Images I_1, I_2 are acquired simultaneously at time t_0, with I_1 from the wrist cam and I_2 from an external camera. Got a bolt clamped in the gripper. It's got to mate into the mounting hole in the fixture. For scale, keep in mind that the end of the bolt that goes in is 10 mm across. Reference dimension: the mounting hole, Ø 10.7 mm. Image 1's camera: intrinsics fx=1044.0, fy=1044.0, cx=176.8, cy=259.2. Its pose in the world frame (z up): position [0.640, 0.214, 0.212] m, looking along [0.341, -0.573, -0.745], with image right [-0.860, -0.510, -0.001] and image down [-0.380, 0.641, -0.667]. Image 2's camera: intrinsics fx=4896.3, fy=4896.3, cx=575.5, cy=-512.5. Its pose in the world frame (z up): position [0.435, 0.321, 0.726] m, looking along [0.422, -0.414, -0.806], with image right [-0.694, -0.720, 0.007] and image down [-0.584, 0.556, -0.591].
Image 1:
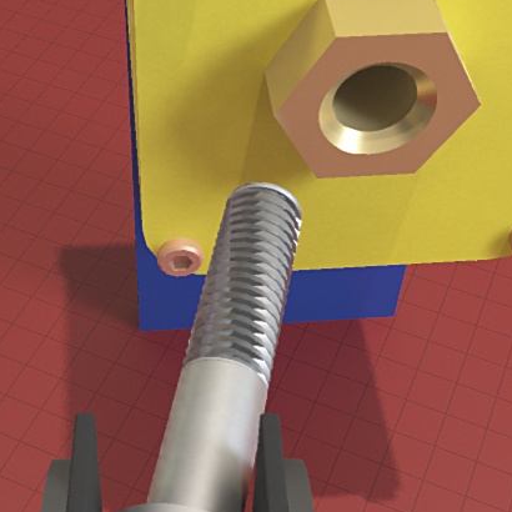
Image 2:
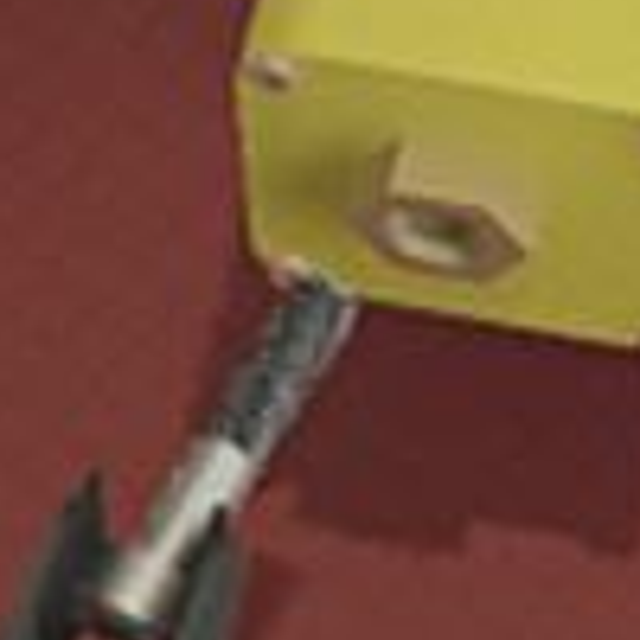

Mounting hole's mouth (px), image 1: (377, 109)
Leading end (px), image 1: (264, 208)
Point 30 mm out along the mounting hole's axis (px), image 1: (435, 295)
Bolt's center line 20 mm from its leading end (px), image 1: (236, 330)
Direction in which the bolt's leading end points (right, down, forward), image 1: [0.21, -0.72, 0.66]
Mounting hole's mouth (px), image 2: (438, 238)
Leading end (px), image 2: (328, 293)
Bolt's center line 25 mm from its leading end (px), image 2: (236, 441)
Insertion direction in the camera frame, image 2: [0.19, -0.79, 0.58]
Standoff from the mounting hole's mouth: 6.0 mm
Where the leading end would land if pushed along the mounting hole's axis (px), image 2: (338, 255)
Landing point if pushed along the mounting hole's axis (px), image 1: (258, 176)

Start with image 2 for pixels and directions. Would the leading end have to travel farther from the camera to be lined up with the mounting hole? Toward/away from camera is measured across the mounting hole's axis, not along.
No

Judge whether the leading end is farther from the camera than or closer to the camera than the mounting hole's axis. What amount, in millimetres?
12.1 mm farther

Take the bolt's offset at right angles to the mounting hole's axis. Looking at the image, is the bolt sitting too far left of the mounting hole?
Yes

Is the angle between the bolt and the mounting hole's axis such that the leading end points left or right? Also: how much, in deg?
16° right

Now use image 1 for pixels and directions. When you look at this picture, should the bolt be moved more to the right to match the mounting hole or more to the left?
right

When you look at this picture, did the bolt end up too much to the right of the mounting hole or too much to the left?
left
